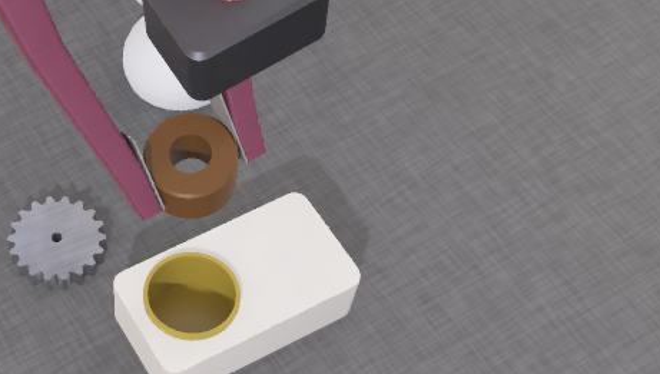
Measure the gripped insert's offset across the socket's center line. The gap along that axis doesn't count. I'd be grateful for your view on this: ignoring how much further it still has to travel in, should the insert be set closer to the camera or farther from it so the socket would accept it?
closer
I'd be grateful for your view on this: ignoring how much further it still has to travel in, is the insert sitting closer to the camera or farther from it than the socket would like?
farther
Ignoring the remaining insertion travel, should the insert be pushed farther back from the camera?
No.
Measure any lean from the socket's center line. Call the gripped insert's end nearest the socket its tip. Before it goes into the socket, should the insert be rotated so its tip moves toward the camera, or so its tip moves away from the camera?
It should be rotated so its tip moves toward the camera.
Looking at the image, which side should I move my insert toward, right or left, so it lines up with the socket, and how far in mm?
Right, 4.3 mm
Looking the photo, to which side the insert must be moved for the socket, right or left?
Right
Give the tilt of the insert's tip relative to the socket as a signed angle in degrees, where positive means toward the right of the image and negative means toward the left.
+2.9°
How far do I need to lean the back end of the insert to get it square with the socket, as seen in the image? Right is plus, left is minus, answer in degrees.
2.9°
